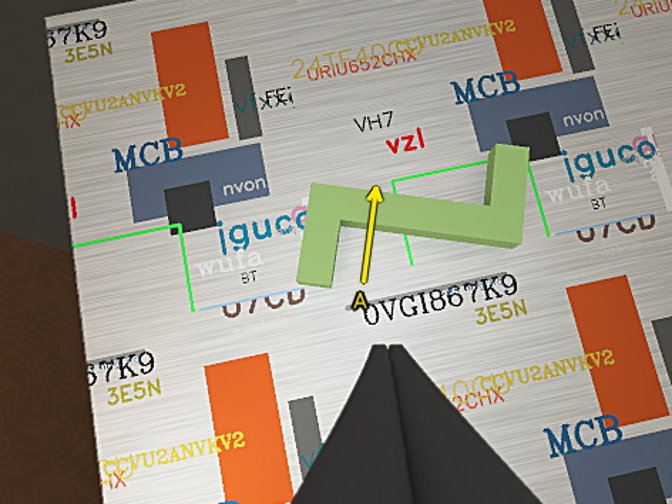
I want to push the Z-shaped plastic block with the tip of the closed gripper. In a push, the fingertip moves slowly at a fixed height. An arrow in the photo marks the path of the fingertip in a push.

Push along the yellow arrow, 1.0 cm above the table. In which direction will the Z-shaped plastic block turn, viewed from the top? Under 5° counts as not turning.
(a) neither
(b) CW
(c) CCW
b
